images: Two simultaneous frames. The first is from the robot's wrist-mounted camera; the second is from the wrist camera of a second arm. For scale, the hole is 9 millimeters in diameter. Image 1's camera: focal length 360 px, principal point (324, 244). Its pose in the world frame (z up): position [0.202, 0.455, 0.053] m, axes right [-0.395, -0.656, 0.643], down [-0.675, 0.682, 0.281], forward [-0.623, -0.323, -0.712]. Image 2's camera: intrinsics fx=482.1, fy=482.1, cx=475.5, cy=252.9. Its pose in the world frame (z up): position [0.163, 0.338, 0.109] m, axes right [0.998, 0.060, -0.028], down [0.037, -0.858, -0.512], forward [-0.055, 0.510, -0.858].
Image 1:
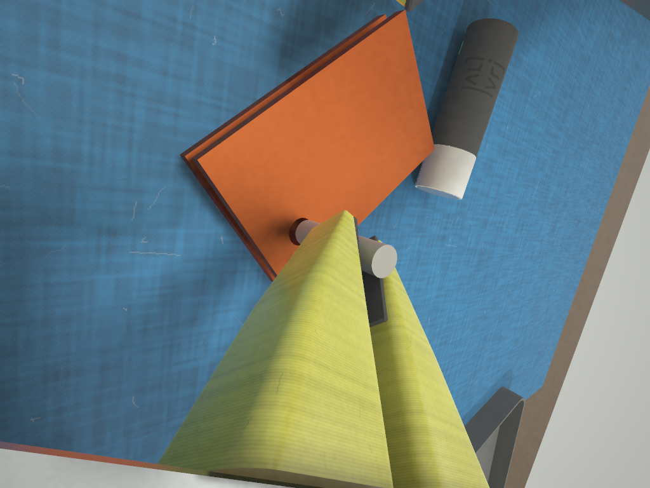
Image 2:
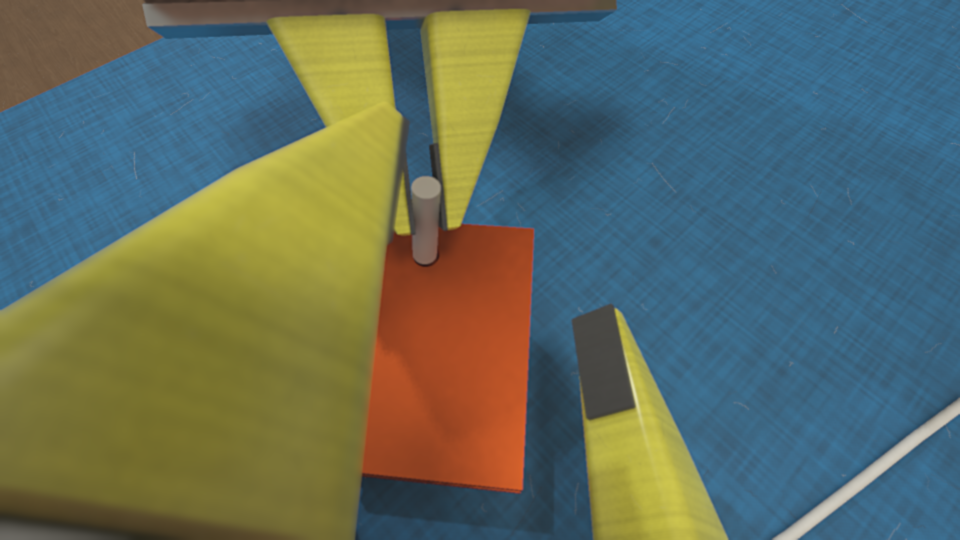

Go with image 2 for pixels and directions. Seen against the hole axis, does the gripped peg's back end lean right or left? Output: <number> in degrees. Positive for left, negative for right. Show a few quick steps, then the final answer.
Tip at (424, 253)
30 mm back along its center line: (425, 198)
If it were straight, that would be at (412, 200)
The difference has a component of 13.8 px right
At about 3.51 px/mm, that's 13.8 / 3.51 = 3.9 mm
Its back end leans asin(3.9 / 30) = 7° that way, so its tip points left
So: -7
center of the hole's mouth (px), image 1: (300, 231)
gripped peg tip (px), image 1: (306, 232)
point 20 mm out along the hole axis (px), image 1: (344, 250)
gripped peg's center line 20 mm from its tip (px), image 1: (346, 247)
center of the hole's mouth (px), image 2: (426, 255)
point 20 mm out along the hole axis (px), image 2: (418, 222)
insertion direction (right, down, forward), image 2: [0.03, 0.51, 0.86]
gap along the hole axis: 2.2 mm
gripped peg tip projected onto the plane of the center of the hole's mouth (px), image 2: (425, 257)
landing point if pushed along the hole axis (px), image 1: (302, 231)
